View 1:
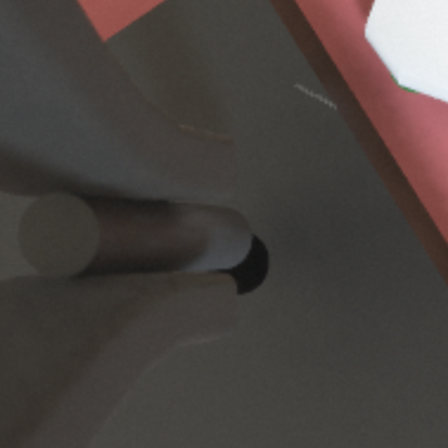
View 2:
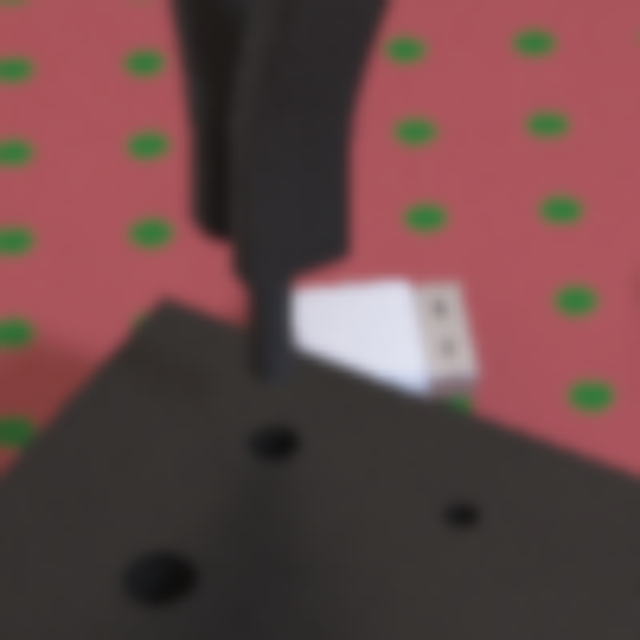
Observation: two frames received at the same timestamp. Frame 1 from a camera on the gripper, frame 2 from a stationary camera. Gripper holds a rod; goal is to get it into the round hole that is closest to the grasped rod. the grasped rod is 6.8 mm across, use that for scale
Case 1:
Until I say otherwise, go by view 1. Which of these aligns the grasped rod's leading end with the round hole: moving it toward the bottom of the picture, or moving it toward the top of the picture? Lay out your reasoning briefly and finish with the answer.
Tip at (221, 237), round hole at (237, 262)
Gap along the axis ≈ 11.4 mm
Pushed straight in, it lands at (248, 238)
Its miss has a component of 24.1 px toward the top of the picture
Scale that way ≈ 8.73 px/mm
Offset = 24.1 / 8.73 = 2.8 mm
Answer: down
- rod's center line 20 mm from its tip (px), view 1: (164, 236)
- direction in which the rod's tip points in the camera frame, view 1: [0.19, 0.00, 0.98]
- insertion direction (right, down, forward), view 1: [0.19, 0.00, 0.98]
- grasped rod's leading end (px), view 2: (272, 366)
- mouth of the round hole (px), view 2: (273, 443)
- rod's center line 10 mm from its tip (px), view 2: (271, 312)
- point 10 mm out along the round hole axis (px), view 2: (273, 389)
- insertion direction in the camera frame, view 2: [-0.04, 0.85, 0.52]
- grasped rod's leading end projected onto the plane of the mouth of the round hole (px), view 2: (273, 428)
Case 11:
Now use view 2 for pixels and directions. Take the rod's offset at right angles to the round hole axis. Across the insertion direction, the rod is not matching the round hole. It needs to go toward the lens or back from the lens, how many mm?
Toward the lens, 3.0 mm.
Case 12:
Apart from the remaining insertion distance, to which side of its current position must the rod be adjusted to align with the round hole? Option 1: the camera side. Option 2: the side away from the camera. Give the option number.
1
